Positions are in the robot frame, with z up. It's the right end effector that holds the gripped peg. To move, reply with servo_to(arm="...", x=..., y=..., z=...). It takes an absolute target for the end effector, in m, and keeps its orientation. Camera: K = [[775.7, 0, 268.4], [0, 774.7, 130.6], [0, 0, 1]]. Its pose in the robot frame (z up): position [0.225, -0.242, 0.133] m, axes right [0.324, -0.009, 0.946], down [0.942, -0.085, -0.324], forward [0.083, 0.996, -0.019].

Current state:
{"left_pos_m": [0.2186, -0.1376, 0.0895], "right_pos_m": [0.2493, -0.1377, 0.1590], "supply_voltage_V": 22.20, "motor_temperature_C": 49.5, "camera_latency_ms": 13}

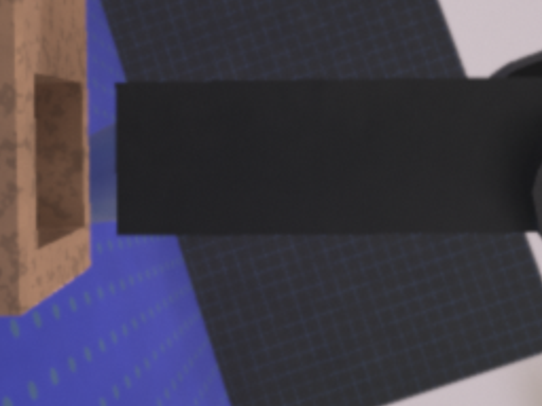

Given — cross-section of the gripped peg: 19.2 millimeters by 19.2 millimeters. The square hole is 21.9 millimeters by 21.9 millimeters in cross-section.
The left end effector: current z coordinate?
0.0895 m
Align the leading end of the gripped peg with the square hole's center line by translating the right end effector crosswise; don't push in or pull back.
servo_to(arm="right", x=0.2493, y=-0.1378, z=0.1590)
